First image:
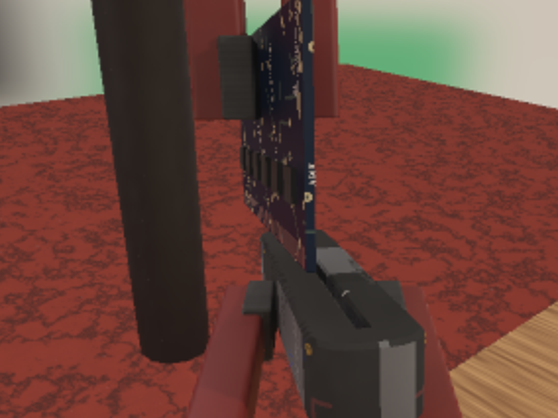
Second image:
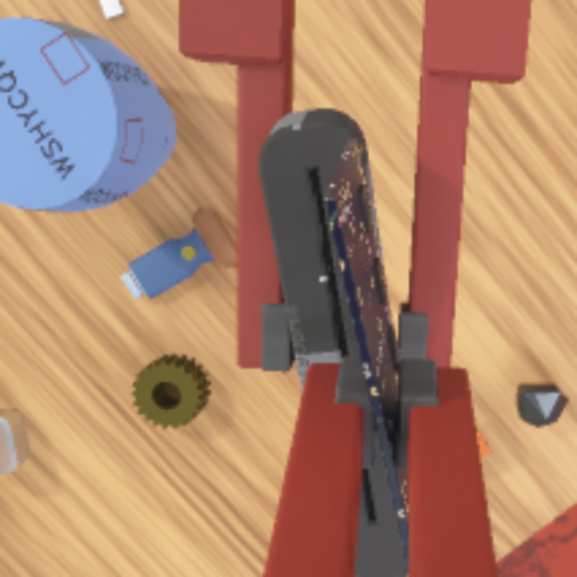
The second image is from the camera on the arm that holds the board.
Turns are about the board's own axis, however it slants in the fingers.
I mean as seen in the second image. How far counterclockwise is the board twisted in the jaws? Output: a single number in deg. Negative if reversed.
12.3
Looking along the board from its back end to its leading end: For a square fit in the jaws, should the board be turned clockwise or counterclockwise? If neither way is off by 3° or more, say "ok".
clockwise
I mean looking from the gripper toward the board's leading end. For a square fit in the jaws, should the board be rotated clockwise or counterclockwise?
clockwise
